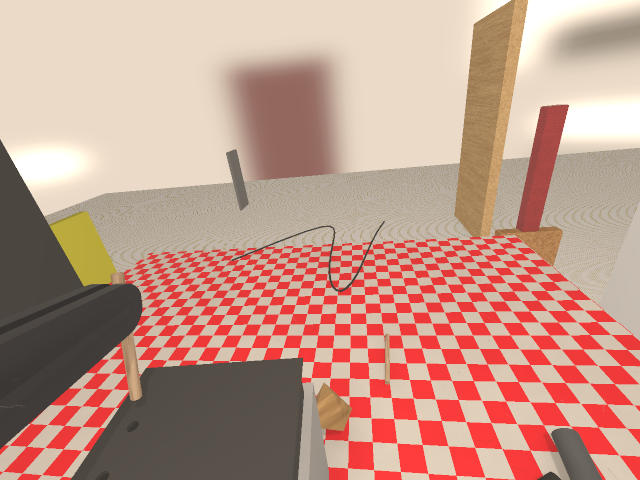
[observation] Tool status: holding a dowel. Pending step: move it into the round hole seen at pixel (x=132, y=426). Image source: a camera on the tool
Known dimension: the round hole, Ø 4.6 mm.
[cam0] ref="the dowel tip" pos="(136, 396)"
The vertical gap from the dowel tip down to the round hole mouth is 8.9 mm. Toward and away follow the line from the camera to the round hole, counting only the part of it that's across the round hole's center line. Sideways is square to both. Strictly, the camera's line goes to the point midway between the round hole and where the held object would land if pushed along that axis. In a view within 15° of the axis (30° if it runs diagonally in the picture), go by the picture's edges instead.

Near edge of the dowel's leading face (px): (138, 399)
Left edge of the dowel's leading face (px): (130, 399)
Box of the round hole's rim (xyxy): [126, 420, 138, 432]
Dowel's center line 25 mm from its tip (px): (128, 344)
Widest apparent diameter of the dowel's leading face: 13 px
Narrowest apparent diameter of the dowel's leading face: 6 px
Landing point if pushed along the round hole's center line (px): (144, 410)
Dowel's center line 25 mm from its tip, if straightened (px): (111, 354)
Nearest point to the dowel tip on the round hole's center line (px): (124, 412)

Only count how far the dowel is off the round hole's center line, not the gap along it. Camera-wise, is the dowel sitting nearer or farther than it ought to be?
farther

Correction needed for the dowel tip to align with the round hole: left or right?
Left

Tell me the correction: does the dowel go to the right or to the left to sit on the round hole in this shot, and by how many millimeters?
To the left, 5.9 millimeters

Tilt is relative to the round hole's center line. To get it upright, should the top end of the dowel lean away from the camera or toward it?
toward

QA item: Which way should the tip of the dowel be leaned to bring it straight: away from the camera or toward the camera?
The tip should be leaned 5° away from the camera.

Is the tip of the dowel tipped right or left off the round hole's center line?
Left

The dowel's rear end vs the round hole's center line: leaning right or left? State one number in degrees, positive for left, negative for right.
-15
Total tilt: 15°
